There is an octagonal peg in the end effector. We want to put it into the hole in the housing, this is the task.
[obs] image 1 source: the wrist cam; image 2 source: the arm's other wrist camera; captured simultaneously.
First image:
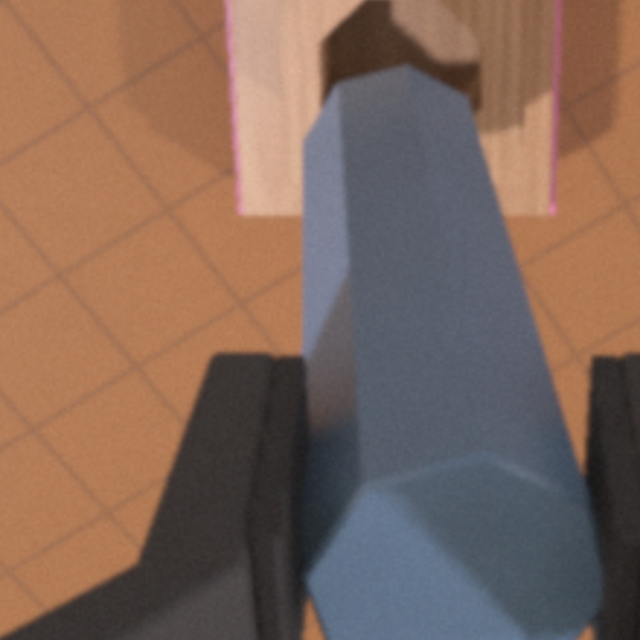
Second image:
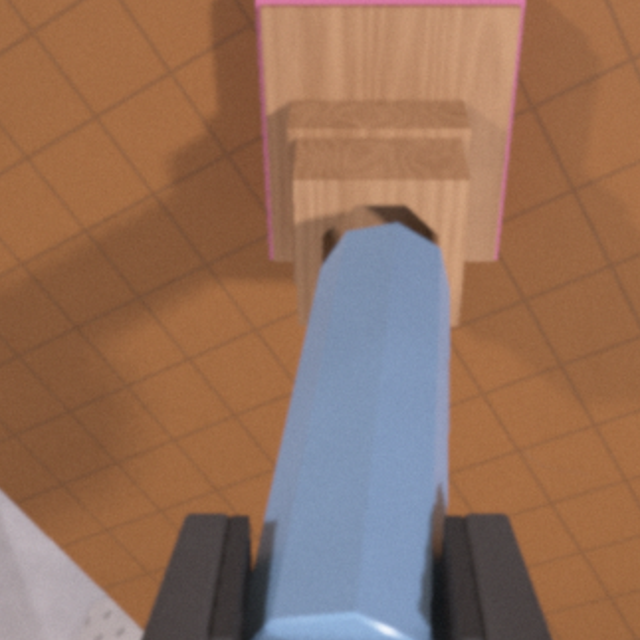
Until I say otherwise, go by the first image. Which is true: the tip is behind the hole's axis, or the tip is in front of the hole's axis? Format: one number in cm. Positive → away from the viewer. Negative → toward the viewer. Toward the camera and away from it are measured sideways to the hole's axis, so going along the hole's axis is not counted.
0.50

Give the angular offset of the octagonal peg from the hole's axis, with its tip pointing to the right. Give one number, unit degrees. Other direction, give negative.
-5

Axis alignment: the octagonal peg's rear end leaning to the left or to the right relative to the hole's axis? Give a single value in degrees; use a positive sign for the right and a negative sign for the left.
5

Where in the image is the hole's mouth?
[400, 75]

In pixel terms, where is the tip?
[393, 149]

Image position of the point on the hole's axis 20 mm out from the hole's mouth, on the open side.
[396, 125]

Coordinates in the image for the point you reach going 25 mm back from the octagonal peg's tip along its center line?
[405, 227]

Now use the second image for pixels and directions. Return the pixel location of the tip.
[385, 278]

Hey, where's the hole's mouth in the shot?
[380, 257]

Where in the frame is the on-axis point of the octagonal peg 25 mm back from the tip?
[376, 354]

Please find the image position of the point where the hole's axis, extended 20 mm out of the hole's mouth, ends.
[382, 310]

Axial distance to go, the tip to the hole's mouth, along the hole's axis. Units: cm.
1.65 cm

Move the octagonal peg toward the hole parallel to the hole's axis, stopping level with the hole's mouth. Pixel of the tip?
[383, 236]

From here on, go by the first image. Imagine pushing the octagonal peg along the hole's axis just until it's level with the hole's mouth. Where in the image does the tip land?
[397, 106]
